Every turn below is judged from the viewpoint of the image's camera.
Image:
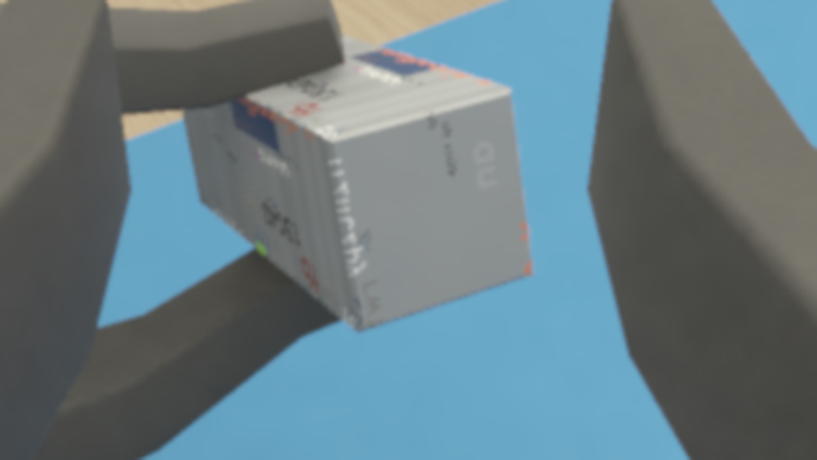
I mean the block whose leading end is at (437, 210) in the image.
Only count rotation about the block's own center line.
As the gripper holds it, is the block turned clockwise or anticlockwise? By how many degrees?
11° clockwise
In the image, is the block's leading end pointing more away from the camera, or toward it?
toward
